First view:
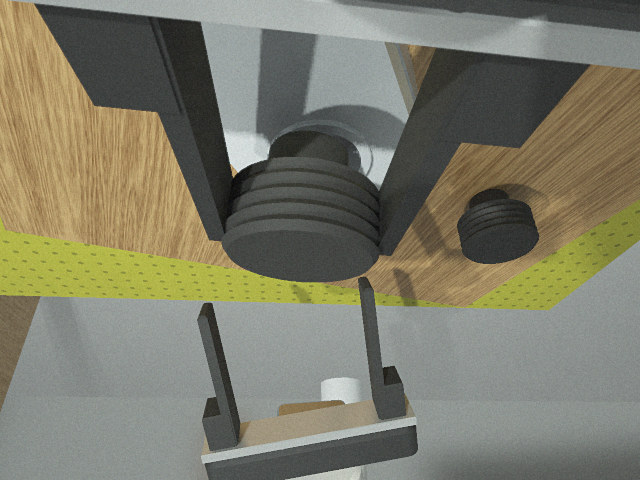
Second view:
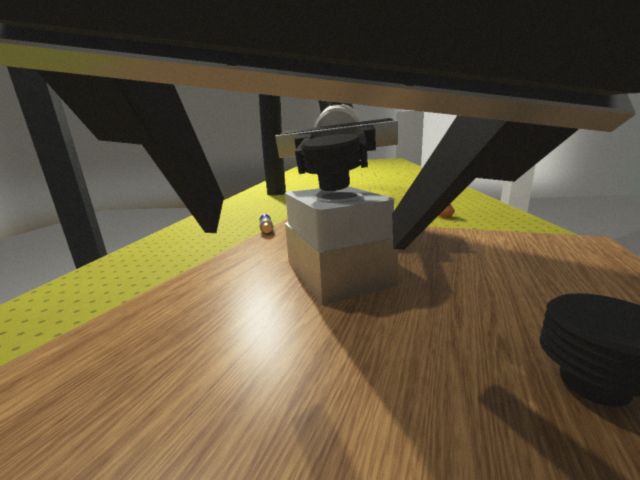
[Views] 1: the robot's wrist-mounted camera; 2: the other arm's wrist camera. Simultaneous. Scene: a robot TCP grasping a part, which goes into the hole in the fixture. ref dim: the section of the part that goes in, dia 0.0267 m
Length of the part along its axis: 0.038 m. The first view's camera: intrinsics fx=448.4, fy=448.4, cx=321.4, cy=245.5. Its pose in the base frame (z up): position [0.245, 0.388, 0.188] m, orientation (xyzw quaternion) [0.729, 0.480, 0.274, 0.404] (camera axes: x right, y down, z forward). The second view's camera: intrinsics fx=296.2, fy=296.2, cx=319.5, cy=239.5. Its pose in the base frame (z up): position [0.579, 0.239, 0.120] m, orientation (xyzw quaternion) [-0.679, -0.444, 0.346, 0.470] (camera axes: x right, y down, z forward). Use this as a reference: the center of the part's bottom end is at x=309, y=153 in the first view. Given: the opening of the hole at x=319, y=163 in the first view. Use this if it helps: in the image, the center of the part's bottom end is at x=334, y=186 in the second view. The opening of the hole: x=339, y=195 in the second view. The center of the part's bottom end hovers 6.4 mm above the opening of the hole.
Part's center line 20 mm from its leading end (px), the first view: x=304, y=206
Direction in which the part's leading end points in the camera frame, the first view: [0.06, -0.92, 0.38]
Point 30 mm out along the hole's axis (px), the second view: x=338, y=157
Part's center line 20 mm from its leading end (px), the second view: x=332, y=162
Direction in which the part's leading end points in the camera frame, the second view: [0.13, 0.88, 0.46]
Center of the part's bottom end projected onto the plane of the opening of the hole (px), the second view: x=334, y=193
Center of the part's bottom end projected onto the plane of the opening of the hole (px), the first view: x=309, y=139

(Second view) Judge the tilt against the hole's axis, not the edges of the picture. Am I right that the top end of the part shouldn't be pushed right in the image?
No

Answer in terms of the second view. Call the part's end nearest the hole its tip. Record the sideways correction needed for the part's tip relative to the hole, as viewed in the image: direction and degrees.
Left, 4°

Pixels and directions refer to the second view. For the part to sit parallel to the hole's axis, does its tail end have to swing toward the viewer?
No

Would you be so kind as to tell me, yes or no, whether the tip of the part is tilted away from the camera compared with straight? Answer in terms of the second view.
Yes

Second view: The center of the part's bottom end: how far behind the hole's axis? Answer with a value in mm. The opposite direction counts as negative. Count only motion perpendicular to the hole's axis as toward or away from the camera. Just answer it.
11.7

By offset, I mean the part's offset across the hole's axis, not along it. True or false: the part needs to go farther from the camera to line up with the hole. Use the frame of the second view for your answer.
False

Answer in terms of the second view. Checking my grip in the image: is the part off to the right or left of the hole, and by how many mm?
Left, 3.7 mm

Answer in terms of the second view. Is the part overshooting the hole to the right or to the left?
left

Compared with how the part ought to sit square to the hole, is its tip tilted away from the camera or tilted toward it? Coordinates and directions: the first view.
Toward it

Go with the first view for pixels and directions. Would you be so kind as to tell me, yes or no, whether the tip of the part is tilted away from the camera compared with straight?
No
